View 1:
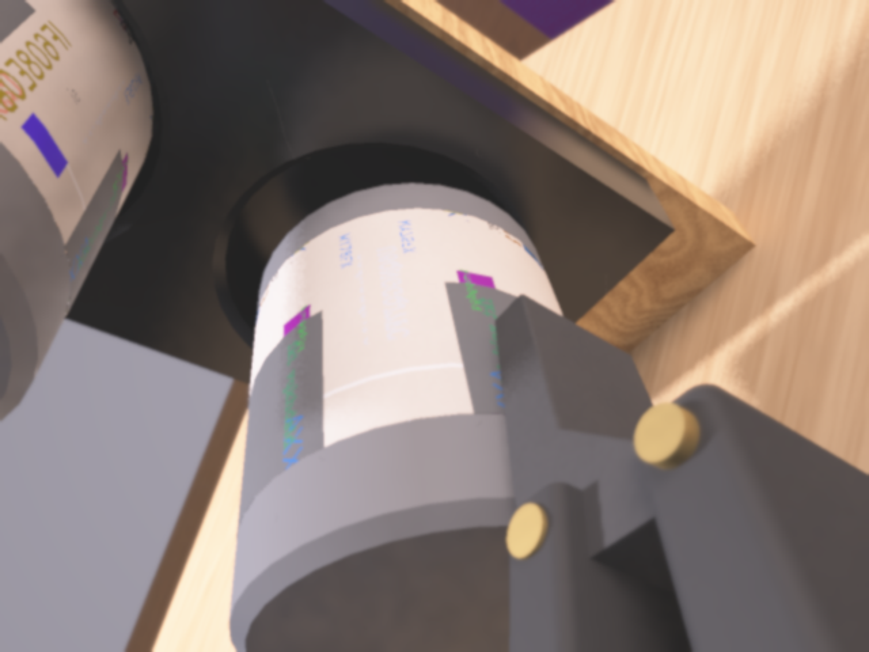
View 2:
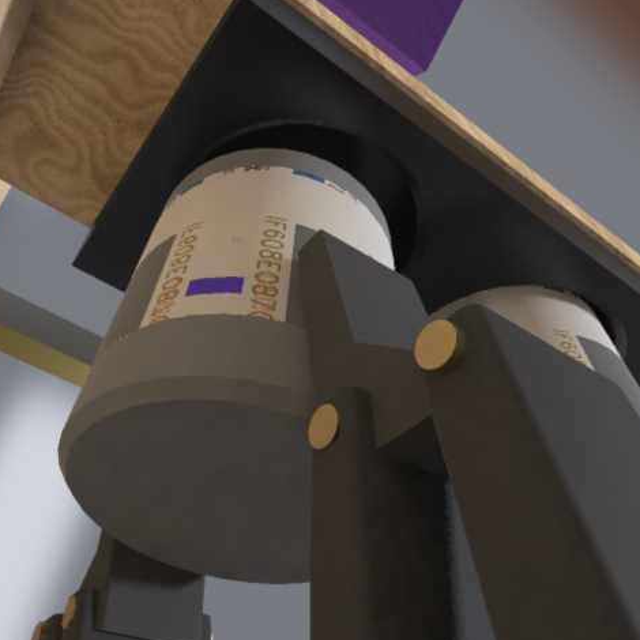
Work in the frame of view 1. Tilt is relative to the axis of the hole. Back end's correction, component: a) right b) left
b
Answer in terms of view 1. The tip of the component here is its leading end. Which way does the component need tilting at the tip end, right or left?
Right
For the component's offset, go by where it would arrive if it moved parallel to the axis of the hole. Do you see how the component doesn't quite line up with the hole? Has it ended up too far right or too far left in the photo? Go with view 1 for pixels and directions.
It's ended up too far right.
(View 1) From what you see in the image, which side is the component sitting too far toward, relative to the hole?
The right
